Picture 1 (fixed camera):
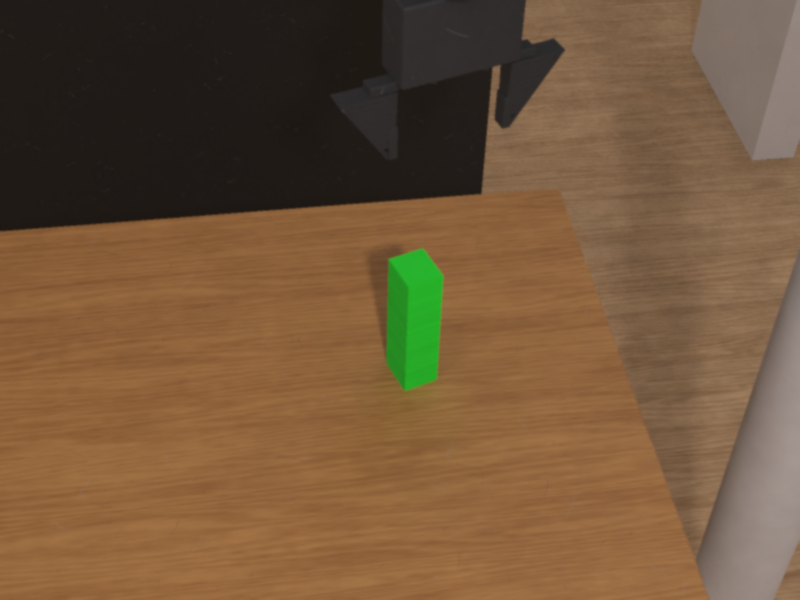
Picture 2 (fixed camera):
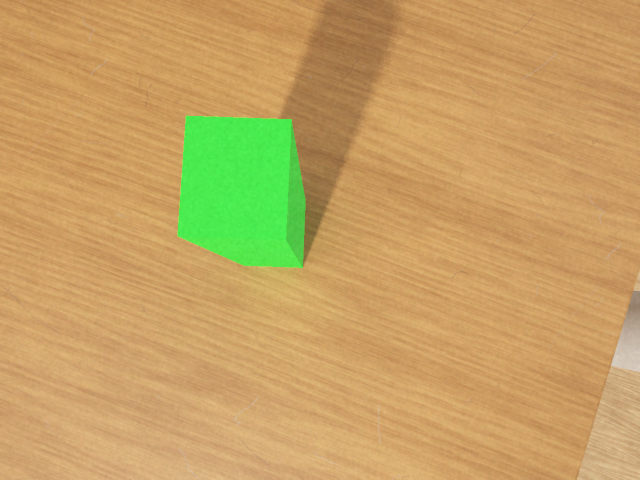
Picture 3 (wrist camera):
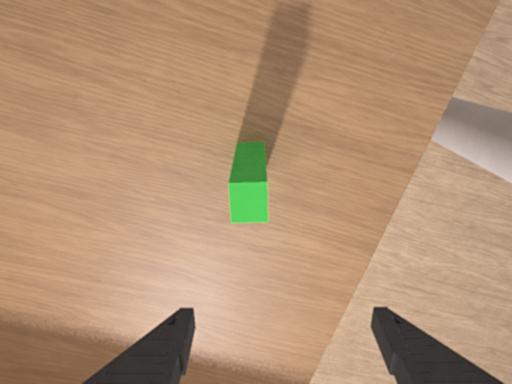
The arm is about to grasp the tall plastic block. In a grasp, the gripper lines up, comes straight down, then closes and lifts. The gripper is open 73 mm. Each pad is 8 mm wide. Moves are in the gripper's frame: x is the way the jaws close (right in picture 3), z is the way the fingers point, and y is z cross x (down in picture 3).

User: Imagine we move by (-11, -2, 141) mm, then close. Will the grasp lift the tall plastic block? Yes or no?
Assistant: Yes

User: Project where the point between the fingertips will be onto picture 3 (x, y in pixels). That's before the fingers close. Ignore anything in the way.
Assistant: (257, 185)

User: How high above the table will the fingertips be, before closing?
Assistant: 72 mm
